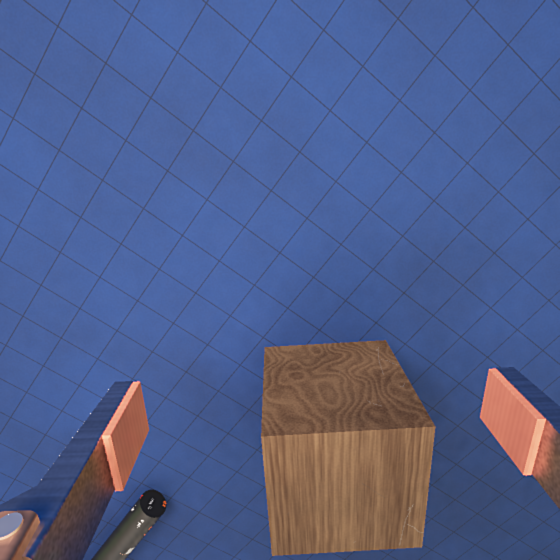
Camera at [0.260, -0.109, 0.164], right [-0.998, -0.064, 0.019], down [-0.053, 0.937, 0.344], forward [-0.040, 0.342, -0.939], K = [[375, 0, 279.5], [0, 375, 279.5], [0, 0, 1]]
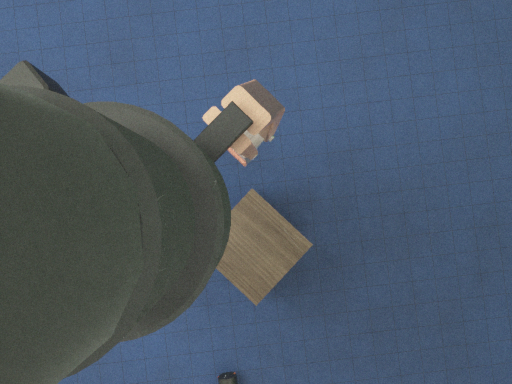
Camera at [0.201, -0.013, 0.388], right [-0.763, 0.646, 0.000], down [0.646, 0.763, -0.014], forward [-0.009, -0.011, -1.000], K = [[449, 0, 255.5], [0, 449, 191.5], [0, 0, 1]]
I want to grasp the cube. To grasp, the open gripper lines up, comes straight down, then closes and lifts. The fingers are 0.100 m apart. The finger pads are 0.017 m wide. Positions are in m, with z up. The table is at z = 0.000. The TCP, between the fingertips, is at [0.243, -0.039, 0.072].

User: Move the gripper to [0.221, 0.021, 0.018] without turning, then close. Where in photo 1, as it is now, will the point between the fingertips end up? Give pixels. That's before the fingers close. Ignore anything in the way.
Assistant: [336, 431]

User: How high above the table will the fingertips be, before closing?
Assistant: 0.018 m

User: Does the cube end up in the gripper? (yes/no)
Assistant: yes
